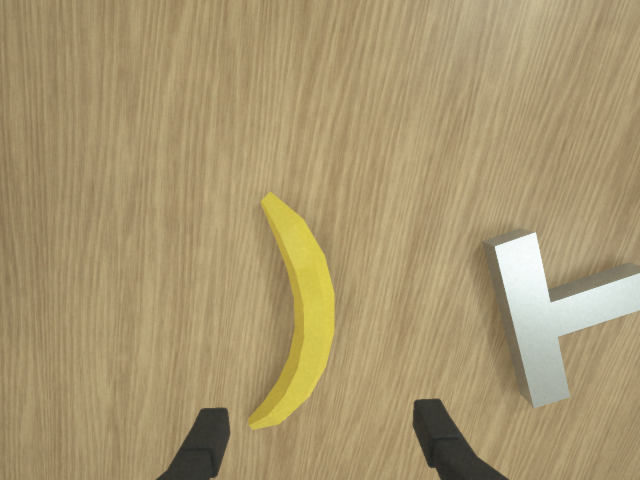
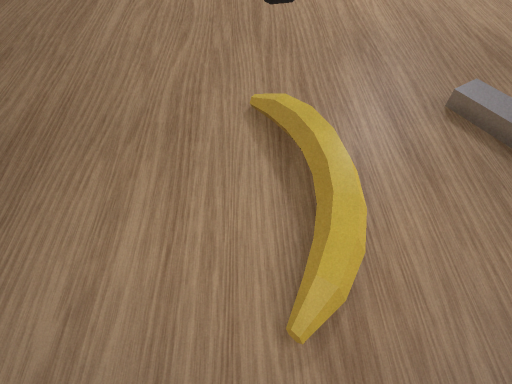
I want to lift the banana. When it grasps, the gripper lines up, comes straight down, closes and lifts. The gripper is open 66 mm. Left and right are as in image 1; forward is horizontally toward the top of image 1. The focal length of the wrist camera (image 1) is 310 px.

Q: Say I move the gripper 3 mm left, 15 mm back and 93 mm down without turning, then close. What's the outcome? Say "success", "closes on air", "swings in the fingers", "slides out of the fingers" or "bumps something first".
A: success

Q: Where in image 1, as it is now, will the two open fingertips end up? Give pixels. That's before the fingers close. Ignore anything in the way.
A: (264, 329) and (363, 325)

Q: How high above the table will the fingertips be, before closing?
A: 8 mm
